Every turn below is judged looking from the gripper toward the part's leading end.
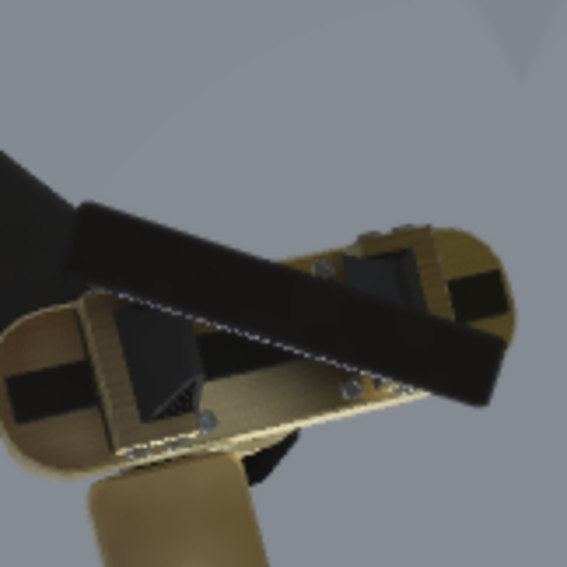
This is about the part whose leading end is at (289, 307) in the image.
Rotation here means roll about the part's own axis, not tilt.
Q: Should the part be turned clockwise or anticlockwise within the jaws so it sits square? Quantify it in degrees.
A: Clockwise, 30 degrees
